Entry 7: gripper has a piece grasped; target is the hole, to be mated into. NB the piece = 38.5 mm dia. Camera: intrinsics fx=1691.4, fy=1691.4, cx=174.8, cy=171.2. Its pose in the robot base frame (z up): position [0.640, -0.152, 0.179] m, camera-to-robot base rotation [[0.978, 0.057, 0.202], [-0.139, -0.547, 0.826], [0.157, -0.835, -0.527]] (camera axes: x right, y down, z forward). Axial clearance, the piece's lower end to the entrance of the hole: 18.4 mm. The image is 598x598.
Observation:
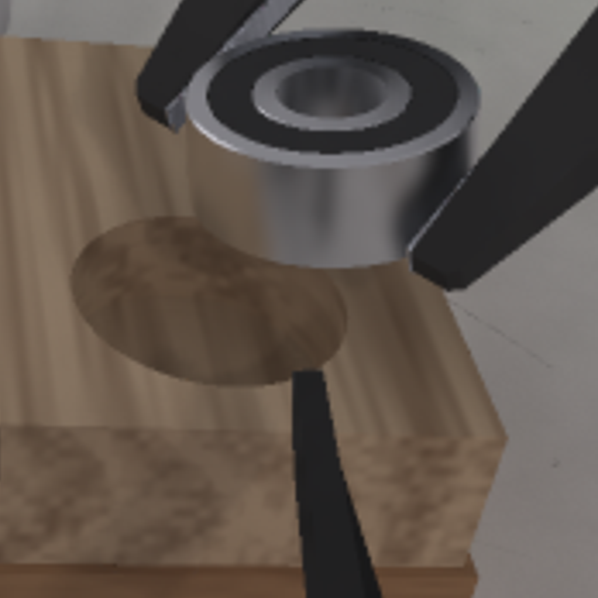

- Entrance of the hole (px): (210, 295)
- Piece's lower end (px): (331, 188)
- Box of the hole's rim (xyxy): [71, 215, 347, 386]
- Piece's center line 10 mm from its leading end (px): (331, 123)
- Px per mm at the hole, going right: 7.2
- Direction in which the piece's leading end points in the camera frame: [0.05, 0.86, 0.51]
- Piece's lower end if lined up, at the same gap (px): (233, 185)
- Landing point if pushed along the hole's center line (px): (304, 297)
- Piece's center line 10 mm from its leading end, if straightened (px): (347, 125)
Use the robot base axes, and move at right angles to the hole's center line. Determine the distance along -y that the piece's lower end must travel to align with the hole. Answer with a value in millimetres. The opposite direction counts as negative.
0.6
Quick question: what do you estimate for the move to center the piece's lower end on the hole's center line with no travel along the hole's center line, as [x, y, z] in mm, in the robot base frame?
[-13.7, -0.6, 0.0]
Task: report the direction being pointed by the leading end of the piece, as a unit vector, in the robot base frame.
[0.20, -0.06, -0.98]
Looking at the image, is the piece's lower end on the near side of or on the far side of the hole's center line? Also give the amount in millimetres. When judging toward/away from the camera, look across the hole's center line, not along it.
Far side, 4.8 mm
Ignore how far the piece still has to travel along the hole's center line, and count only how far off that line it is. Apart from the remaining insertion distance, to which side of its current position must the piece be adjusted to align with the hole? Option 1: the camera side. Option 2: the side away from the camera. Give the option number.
1
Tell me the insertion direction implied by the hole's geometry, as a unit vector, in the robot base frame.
[0.00, 0.00, -1.00]
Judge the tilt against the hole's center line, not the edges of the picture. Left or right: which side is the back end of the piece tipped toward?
Left
